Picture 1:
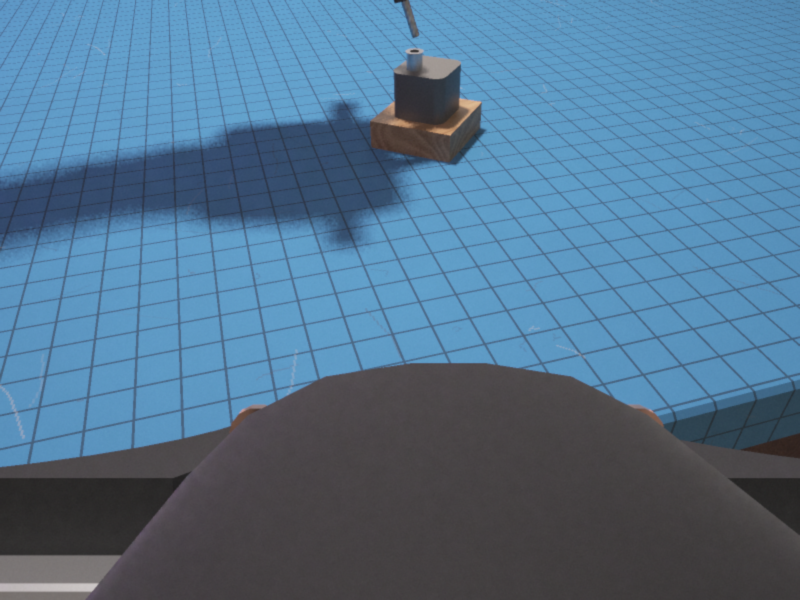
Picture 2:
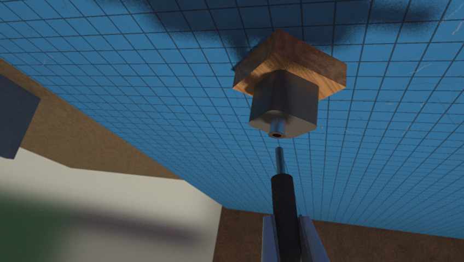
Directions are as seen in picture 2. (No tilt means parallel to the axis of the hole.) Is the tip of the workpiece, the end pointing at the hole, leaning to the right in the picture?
No

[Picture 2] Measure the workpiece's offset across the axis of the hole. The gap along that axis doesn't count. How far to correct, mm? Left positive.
1.8 mm

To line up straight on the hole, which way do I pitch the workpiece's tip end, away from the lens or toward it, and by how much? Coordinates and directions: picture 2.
Toward the lens, 17.0°

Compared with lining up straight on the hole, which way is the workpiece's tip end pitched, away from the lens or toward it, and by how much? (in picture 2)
Away from the lens, 17.0°

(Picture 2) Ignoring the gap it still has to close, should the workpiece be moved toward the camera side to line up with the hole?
Yes

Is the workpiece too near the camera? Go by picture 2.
No
